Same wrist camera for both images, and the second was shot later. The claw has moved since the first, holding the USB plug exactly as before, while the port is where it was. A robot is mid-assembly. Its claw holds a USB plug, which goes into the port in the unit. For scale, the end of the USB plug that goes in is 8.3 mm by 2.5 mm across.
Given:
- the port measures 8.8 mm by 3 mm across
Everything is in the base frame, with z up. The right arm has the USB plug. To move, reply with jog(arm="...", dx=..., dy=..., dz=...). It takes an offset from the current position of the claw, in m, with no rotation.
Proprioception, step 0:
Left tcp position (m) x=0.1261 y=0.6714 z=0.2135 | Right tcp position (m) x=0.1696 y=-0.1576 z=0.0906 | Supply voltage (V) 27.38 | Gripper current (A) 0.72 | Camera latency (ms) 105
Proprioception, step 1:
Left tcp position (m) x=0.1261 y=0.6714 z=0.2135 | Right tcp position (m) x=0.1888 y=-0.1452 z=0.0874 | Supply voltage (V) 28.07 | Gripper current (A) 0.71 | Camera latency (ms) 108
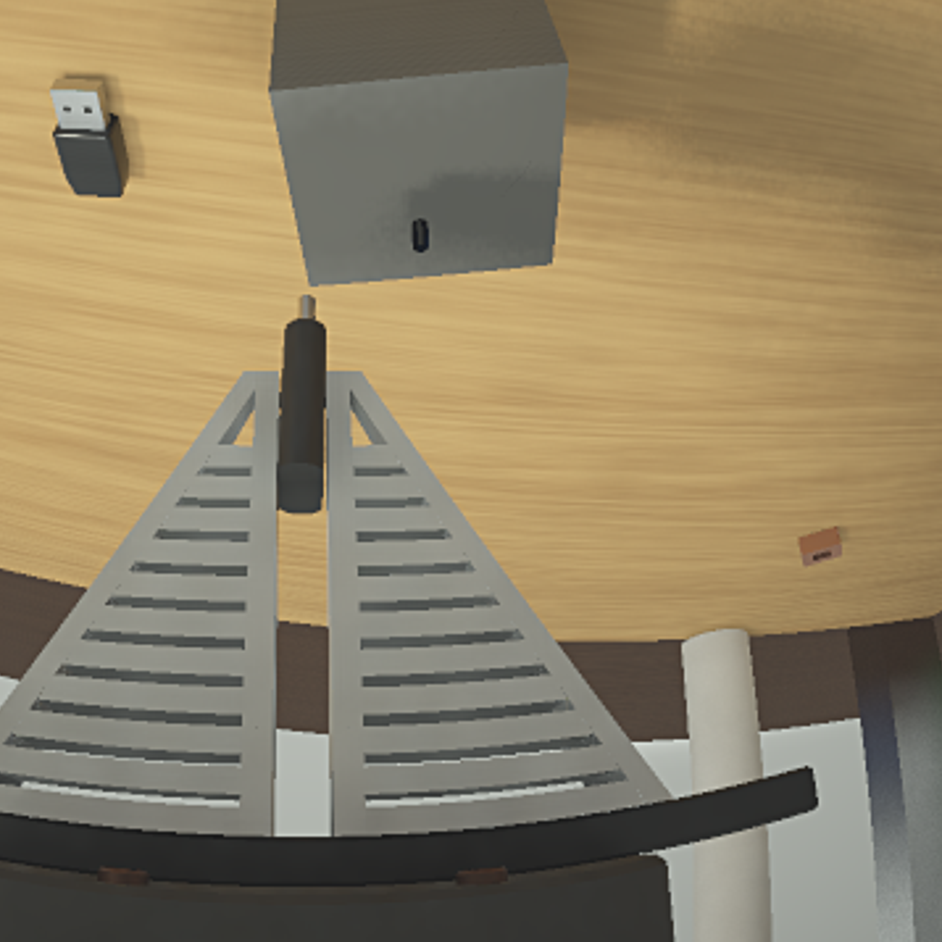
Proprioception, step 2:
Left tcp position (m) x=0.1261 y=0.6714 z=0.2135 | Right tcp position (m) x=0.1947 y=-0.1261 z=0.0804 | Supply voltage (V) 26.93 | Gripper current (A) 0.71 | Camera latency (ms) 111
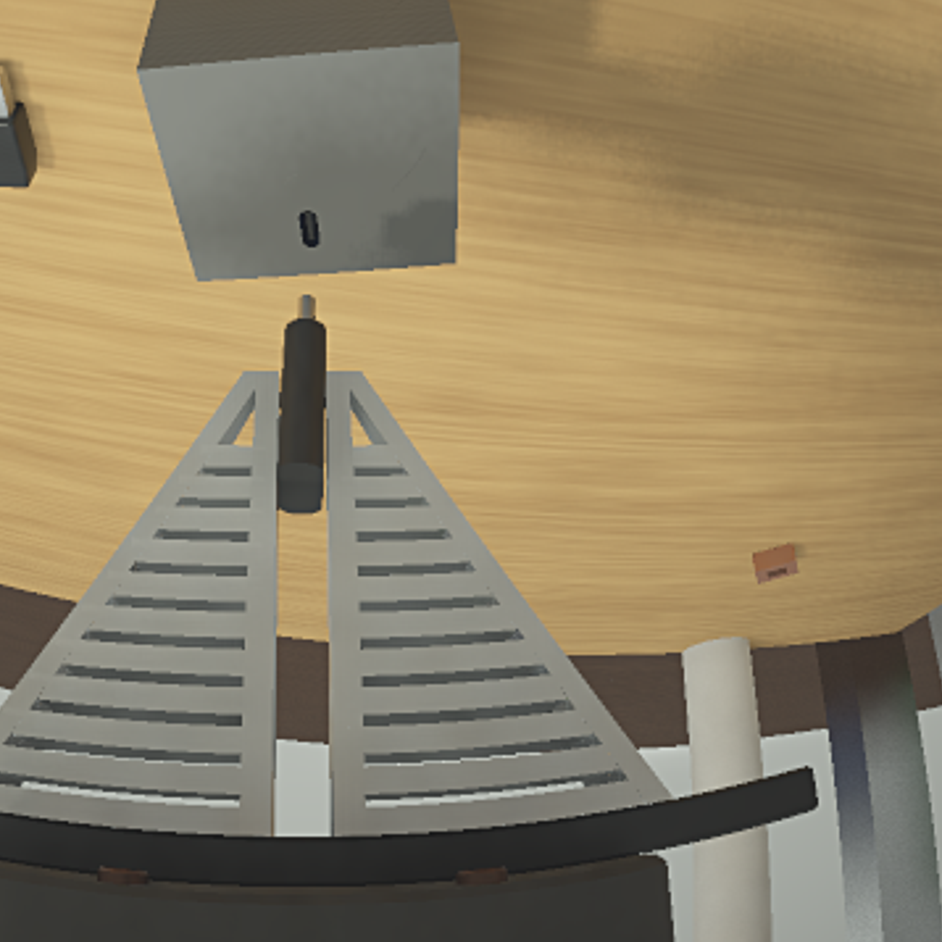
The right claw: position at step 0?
x=0.1696 y=-0.1576 z=0.0906
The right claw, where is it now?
x=0.1947 y=-0.1261 z=0.0804
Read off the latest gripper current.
0.71 A
